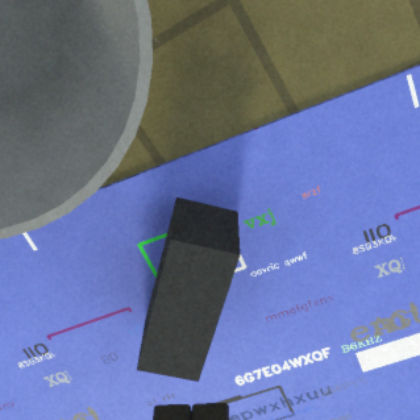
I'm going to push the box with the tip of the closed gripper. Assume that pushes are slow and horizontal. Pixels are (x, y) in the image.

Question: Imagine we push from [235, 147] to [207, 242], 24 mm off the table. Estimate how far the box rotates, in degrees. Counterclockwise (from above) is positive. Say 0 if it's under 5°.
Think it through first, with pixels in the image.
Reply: In the image, it goes mostly down.
The center of mass is at [187, 290]. Projected to the push's height, it's at [186, 301].
The push's line passes through the center of mass.
Pushing down, through the center of mass, slides it with almost no turn.
Answer: 0
